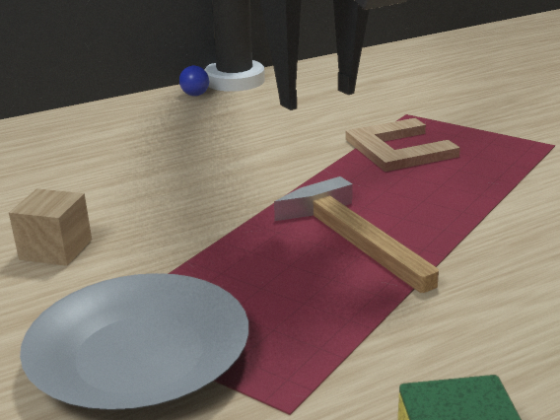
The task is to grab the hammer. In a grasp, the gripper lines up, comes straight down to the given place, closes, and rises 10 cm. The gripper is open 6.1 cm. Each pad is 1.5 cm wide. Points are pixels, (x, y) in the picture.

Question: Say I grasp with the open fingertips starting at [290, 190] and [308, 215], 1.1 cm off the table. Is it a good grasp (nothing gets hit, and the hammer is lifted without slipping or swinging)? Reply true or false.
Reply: true
